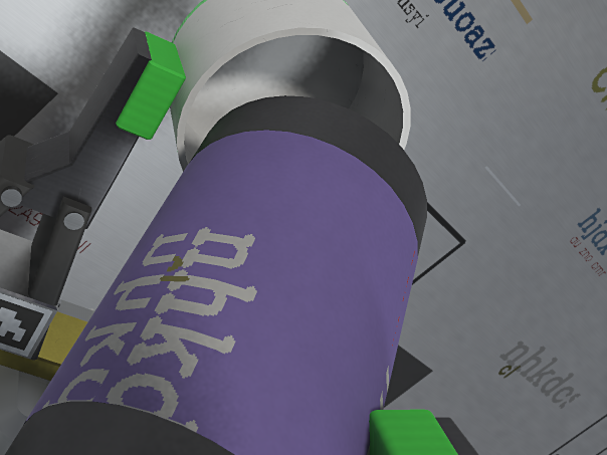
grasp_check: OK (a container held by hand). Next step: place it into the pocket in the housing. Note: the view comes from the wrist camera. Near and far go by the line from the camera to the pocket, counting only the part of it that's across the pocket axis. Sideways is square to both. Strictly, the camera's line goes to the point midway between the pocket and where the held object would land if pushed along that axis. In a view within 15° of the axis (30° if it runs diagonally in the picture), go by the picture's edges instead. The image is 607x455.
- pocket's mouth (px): (293, 135)
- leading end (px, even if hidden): (308, 188)
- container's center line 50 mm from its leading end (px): (224, 387)
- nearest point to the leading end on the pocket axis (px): (309, 172)
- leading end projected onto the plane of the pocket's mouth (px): (293, 149)

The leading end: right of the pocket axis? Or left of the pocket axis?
left
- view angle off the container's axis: 40°

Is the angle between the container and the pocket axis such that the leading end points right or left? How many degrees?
right, 27°

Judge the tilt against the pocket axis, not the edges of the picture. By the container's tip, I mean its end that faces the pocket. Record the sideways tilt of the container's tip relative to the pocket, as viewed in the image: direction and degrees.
Right, 27°

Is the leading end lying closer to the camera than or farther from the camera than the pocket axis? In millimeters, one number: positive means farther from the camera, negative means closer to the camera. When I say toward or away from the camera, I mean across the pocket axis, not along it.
3.4
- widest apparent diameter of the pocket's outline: 222 px
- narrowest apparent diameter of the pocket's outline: 183 px
